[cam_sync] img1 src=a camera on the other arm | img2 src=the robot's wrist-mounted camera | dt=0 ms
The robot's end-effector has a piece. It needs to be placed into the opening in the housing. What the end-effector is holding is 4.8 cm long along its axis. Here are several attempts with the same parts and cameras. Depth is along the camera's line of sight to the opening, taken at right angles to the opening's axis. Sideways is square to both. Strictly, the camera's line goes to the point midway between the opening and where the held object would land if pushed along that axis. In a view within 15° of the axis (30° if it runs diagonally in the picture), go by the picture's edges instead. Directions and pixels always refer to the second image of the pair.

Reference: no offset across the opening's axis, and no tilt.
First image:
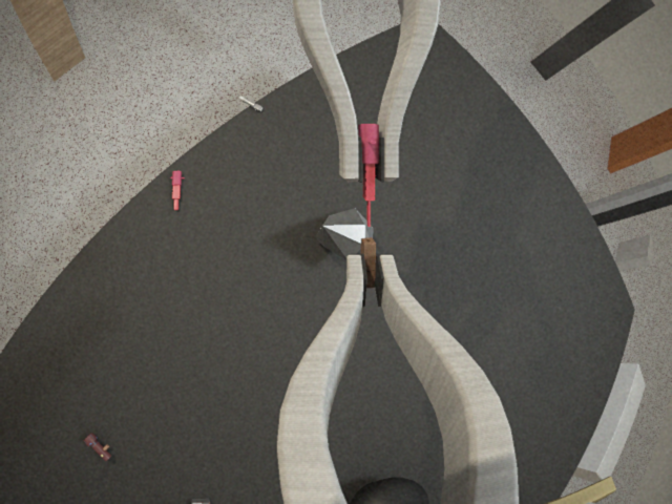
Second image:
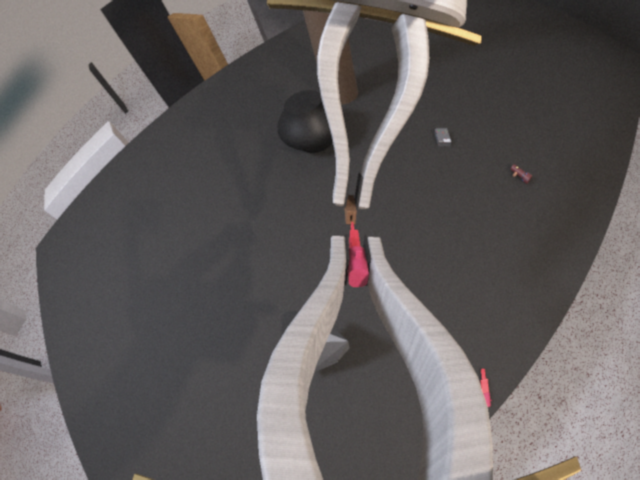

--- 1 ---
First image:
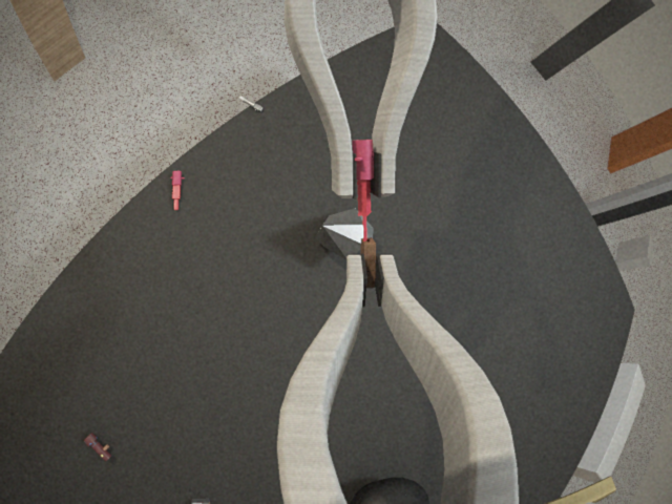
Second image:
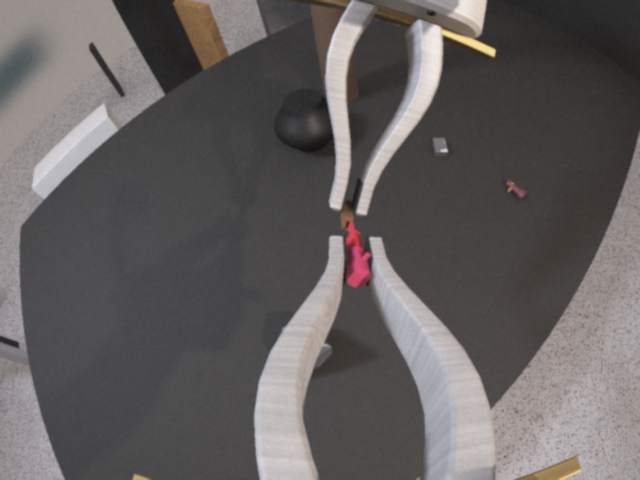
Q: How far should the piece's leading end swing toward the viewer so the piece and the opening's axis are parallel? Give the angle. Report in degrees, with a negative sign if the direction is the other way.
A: -1

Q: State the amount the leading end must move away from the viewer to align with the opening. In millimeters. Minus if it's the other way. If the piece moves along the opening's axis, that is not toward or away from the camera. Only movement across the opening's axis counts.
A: 0.1

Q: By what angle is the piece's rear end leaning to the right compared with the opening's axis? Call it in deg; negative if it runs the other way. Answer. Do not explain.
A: 1

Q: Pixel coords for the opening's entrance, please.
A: (347, 224)

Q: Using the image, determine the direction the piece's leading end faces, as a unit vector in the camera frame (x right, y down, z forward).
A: [0.00, -0.55, 0.83]

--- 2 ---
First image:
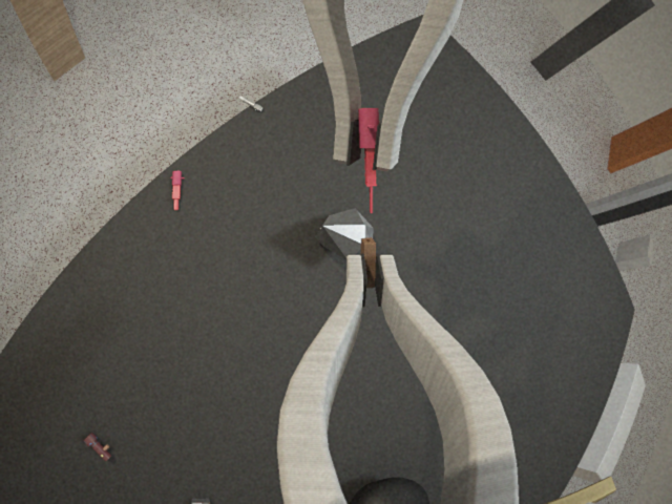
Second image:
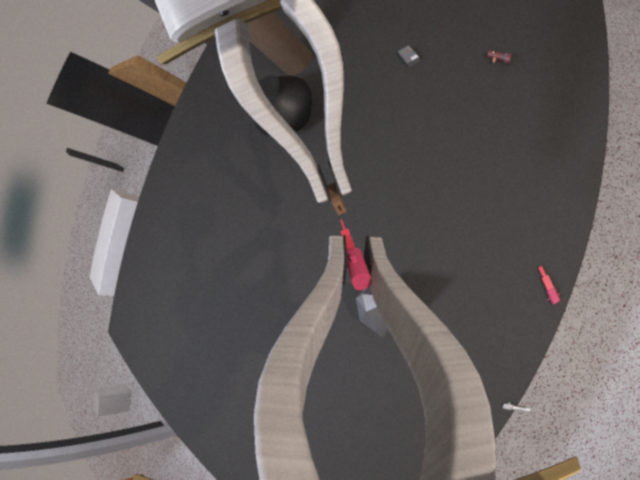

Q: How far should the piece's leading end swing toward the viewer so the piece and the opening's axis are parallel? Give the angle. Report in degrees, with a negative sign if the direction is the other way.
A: 2

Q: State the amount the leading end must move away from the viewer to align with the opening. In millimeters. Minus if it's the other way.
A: 1.4

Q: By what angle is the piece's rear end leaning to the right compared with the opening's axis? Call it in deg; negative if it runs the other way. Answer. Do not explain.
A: 1

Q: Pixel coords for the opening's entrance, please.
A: (339, 208)

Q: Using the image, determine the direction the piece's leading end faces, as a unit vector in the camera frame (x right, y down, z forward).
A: [-0.14, -0.62, 0.77]

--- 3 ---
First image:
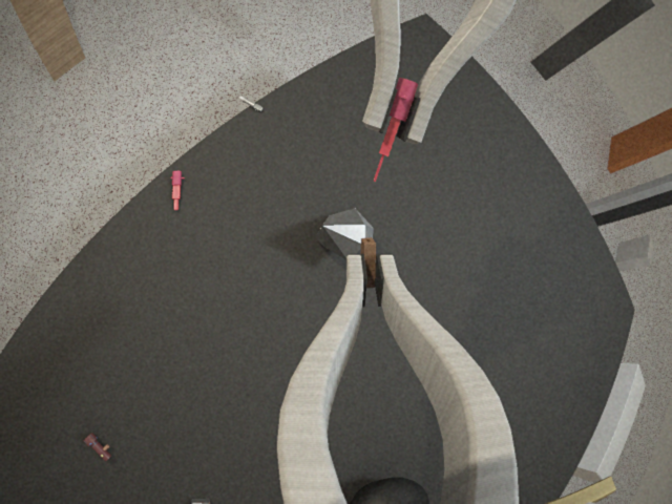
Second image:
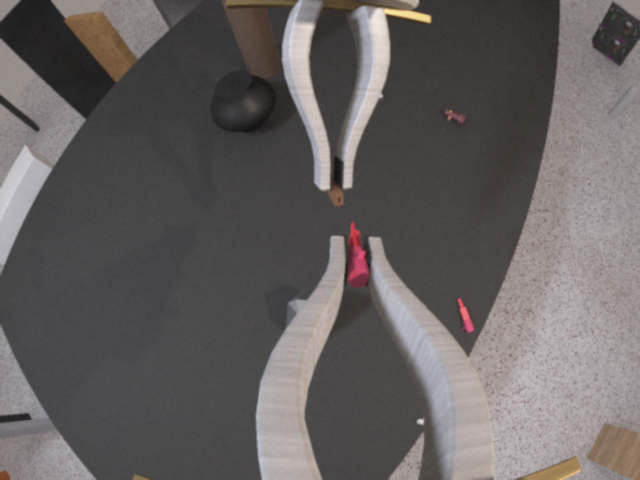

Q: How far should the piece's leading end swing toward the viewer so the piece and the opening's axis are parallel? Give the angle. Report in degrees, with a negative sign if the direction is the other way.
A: 15

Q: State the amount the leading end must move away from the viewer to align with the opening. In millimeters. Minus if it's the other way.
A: 3.0

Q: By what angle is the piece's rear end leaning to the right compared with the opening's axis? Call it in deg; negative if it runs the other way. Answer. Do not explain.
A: -12

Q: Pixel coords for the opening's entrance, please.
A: (339, 200)

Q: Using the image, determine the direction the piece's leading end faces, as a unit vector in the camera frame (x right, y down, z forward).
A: [0.02, -0.55, 0.84]
